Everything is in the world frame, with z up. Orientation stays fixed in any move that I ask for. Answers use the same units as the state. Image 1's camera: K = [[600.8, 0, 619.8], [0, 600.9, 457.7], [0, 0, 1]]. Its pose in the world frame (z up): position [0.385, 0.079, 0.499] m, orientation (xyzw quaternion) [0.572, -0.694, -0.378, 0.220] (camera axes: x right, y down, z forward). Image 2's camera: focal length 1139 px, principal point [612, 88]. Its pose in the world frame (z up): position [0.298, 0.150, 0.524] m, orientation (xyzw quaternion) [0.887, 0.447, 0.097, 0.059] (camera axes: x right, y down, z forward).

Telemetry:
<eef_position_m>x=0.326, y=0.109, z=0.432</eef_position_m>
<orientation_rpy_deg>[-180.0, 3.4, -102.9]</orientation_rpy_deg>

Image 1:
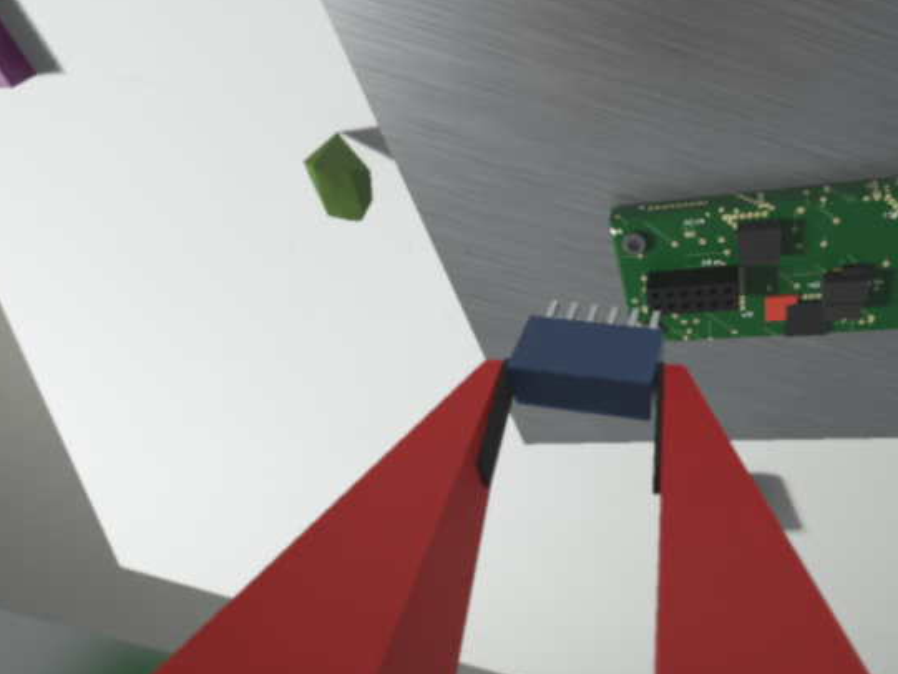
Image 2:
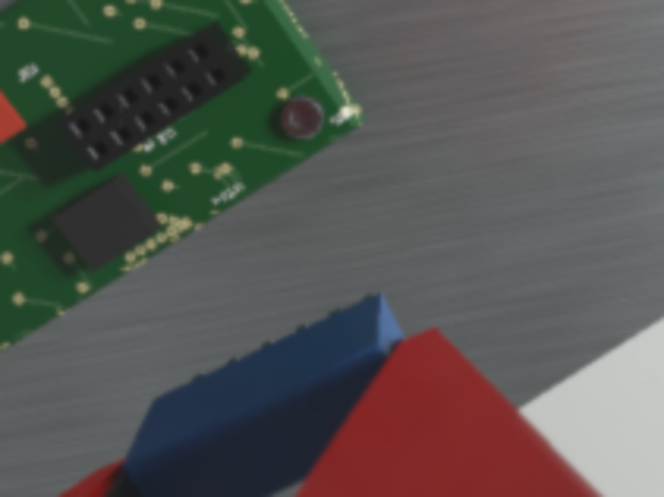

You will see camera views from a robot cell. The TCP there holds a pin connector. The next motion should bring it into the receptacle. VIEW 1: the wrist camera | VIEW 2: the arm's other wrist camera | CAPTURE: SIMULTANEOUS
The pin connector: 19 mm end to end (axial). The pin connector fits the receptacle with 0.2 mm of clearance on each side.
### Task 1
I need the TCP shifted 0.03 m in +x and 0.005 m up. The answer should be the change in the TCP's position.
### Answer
x=0.030, y=0.000, z=0.005
